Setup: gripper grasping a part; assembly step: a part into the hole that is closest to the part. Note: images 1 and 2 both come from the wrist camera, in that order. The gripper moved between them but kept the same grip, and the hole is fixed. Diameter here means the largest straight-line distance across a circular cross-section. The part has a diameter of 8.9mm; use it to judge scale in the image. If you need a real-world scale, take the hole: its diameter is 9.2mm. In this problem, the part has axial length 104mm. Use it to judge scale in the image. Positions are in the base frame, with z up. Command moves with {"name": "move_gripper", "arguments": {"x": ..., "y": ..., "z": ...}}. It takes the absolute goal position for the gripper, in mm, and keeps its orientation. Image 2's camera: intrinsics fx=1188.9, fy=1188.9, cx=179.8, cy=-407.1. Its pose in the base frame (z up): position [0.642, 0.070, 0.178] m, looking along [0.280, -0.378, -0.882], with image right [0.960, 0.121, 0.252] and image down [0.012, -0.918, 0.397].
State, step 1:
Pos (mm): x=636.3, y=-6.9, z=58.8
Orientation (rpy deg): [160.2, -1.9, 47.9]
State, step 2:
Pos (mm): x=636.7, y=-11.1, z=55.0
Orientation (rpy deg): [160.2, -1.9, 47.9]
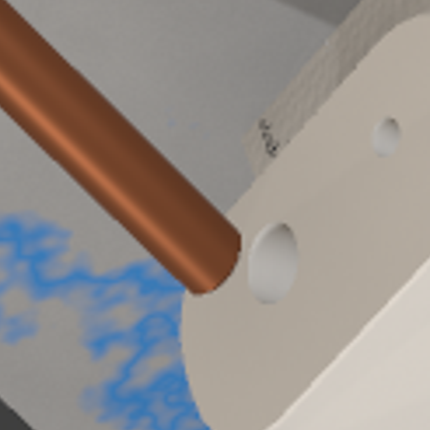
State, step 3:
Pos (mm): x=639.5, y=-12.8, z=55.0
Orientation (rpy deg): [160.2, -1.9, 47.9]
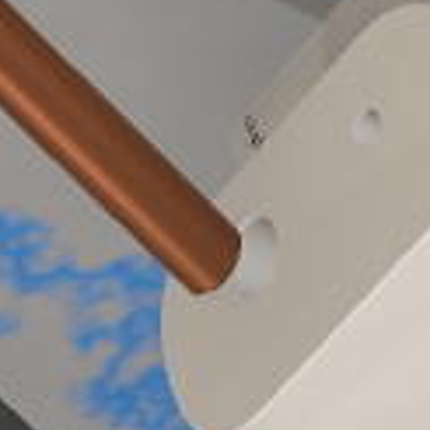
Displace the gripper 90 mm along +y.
{"name": "move_gripper", "arguments": {"x": 639.5, "y": 77.2, "z": 55.0}}
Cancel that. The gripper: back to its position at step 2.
{"name": "move_gripper", "arguments": {"x": 636.7, "y": -11.1, "z": 55.0}}
